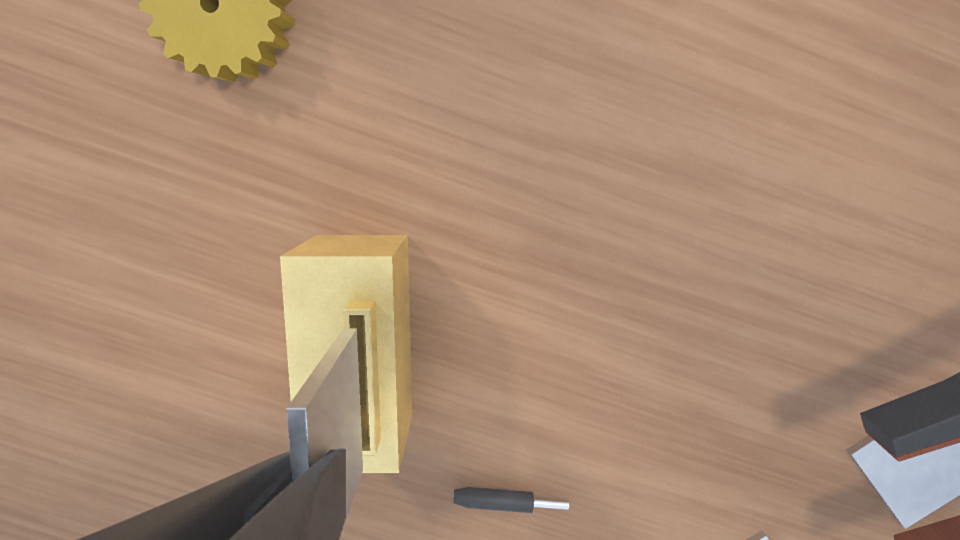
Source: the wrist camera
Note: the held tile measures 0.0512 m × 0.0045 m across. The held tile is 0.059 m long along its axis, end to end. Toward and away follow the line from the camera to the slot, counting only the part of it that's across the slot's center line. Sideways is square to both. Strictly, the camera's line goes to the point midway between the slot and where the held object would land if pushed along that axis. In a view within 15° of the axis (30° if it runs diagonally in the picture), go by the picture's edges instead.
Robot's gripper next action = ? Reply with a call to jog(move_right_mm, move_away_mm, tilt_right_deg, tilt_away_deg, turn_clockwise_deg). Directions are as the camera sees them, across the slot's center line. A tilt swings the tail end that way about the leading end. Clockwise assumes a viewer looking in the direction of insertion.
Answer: jog(-0.4, -0.1, 0, 0, 0)
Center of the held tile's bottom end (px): [353, 401]
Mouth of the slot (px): [359, 384]
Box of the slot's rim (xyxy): [348, 314, 370, 450]
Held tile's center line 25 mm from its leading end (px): [336, 437]
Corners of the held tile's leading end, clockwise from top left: [343, 328], [356, 328], [363, 469], [350, 469]
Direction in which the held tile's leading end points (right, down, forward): [0.00, -0.22, 0.98]
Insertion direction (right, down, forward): [0.00, -0.22, 0.98]
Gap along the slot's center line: 13.1 mm
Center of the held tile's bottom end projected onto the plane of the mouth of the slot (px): [360, 385]
